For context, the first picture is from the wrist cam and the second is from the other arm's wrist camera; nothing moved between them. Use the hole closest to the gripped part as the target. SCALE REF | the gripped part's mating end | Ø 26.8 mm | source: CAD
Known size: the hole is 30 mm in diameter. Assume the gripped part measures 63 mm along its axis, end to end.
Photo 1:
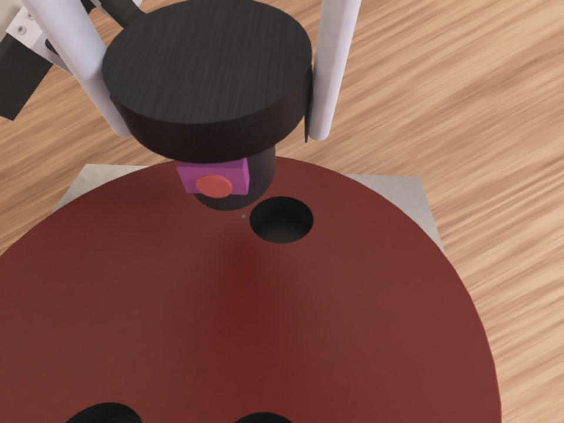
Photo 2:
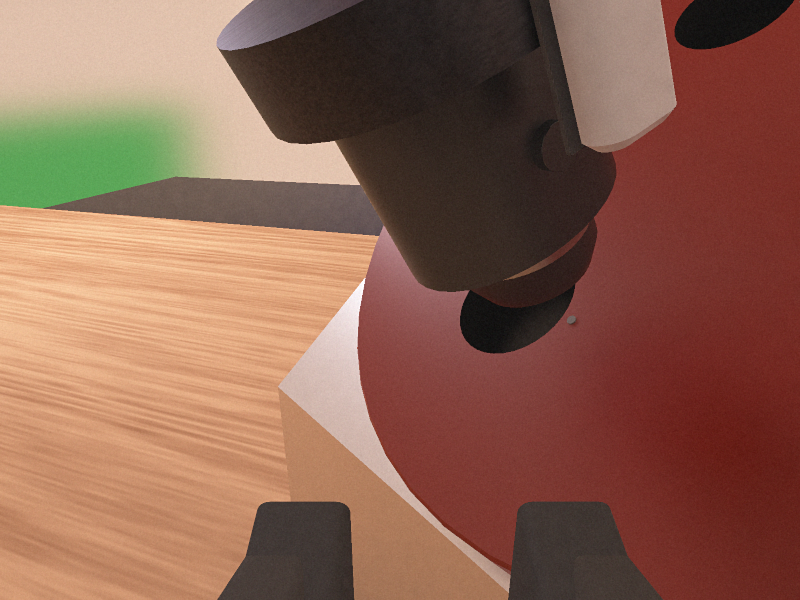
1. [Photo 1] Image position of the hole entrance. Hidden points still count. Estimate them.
[281, 218]
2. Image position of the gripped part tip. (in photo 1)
[236, 185]
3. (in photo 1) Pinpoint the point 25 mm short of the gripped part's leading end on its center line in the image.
[227, 145]
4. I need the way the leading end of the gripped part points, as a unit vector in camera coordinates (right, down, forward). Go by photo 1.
[0.01, 0.54, 0.84]
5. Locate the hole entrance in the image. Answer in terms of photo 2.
[515, 298]
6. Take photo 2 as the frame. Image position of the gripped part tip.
[535, 267]
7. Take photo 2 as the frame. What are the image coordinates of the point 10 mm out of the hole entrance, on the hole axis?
[493, 273]
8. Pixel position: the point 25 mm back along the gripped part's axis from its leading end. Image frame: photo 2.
[487, 160]
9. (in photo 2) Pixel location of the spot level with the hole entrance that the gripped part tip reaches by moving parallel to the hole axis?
[577, 323]
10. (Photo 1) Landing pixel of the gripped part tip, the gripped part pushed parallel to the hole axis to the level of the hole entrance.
[239, 216]
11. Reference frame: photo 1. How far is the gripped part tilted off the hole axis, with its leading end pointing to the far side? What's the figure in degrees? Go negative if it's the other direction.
11
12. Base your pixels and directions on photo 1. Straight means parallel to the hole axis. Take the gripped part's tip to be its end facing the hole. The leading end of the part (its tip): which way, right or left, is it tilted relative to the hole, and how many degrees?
Right, 2°
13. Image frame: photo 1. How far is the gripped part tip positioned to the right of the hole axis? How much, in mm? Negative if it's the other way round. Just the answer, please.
-19.4
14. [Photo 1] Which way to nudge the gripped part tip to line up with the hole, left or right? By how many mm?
19.4 mm right
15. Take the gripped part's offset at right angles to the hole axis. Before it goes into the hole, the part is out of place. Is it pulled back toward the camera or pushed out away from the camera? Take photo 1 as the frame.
Pushed out
